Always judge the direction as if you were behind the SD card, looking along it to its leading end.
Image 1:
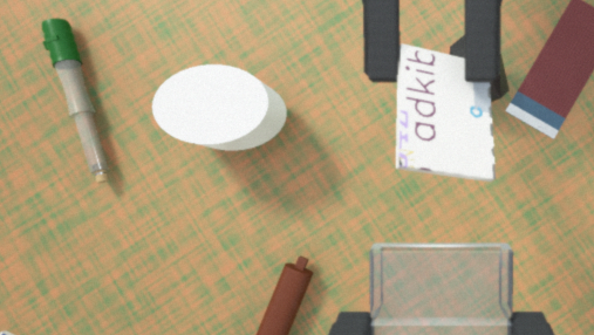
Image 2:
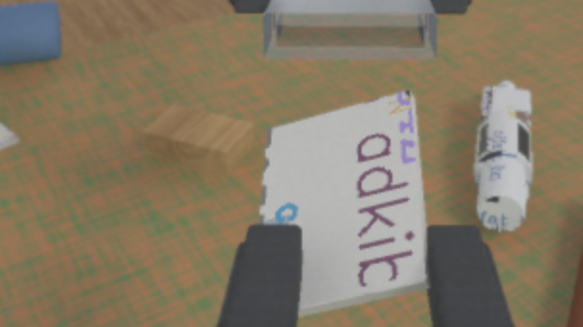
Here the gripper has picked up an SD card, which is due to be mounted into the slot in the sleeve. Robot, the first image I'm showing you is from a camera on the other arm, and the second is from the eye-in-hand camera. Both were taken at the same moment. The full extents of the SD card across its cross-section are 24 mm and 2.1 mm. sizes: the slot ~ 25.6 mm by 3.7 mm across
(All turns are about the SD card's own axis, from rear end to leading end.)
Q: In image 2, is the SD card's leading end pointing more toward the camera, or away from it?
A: away

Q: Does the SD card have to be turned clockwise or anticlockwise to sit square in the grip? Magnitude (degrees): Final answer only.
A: clockwise, 22.4°

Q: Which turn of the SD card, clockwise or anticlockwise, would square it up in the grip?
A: clockwise
